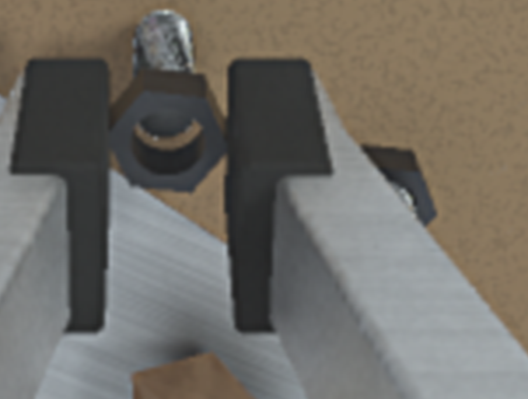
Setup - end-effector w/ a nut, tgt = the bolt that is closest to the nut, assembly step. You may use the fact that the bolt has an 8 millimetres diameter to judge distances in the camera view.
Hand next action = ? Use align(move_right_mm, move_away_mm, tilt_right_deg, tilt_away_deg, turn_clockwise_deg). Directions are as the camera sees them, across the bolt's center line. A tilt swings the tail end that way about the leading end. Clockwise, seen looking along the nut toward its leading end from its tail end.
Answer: align(-0.3, -0.1, 0, 0, 0)
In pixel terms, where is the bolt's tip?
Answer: (164, 111)
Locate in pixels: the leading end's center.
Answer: (167, 117)
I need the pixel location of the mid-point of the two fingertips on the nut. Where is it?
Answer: (167, 136)
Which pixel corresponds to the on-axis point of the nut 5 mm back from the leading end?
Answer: (167, 136)
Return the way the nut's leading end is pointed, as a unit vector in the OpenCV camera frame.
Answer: [0.00, -0.46, 0.89]
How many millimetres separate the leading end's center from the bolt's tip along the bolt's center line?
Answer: 1.3 mm
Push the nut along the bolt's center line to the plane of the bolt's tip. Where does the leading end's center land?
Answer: (167, 112)
